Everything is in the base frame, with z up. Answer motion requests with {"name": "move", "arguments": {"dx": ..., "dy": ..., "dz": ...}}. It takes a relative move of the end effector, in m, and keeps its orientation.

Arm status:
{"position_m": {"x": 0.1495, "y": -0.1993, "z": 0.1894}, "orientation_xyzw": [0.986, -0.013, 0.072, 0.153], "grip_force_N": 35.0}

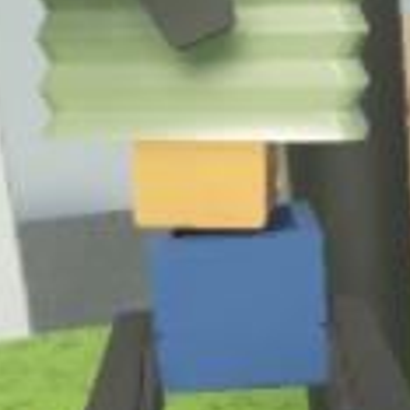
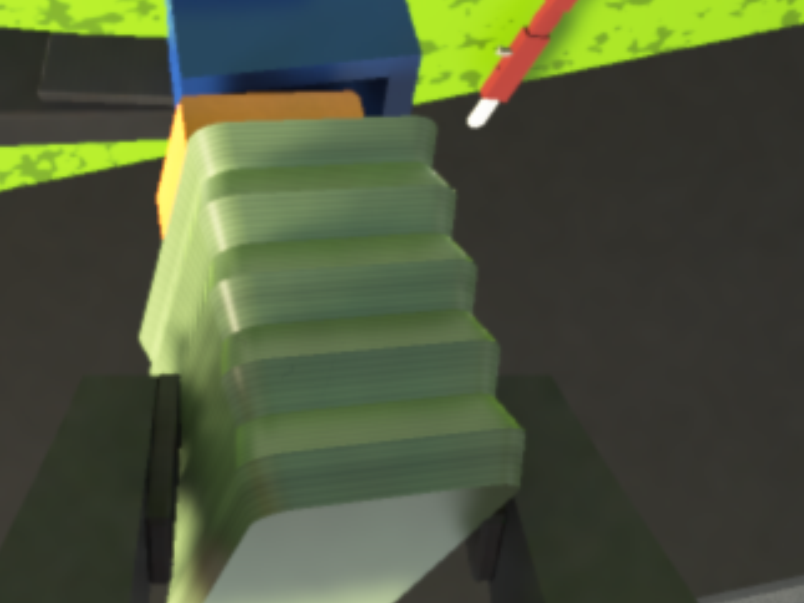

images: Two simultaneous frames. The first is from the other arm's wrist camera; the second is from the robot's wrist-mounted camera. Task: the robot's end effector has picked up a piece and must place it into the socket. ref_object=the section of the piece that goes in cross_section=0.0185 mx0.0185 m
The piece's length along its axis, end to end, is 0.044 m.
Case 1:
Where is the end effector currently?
{"x": 0.1495, "y": -0.1993, "z": 0.1894}
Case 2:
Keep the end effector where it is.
{"name": "move", "arguments": {"dx": 0.0000, "dy": 0.0000, "dz": 0.0000}}
